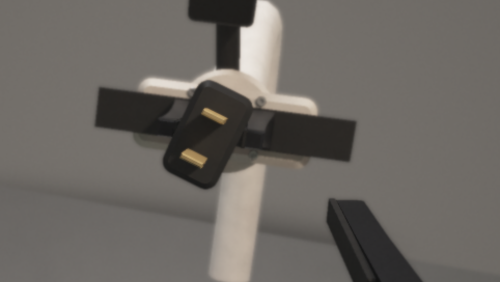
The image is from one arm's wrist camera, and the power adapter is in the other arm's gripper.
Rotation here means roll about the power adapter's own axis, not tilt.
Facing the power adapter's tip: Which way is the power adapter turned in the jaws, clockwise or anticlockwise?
clockwise

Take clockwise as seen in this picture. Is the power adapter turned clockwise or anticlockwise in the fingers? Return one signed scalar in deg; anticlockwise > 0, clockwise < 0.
-19

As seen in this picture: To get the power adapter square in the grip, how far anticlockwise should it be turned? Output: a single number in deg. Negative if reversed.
19
